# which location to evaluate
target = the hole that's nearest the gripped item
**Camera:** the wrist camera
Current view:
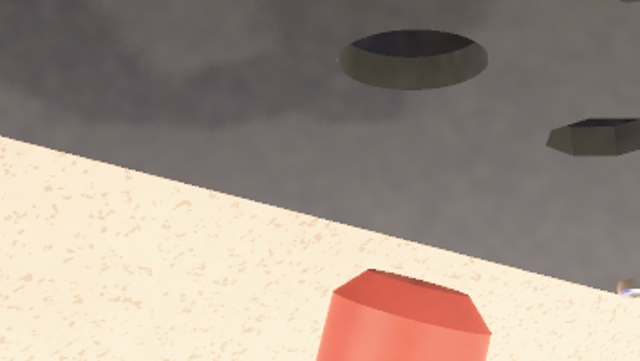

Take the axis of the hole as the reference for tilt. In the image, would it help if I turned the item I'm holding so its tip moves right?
No
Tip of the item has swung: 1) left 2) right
2
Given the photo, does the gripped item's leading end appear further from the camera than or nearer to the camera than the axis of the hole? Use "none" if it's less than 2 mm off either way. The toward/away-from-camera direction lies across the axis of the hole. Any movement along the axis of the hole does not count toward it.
none
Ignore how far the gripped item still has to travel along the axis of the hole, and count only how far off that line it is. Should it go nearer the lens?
Yes
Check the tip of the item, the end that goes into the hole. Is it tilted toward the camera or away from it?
Toward the camera
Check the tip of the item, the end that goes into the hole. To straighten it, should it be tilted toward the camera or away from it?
Away from it
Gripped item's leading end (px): (418, 282)
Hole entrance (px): (413, 61)
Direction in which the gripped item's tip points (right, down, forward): [0.24, -0.94, 0.22]
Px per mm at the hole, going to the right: 15.6
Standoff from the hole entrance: 14 mm
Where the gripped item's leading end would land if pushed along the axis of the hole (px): (414, 66)
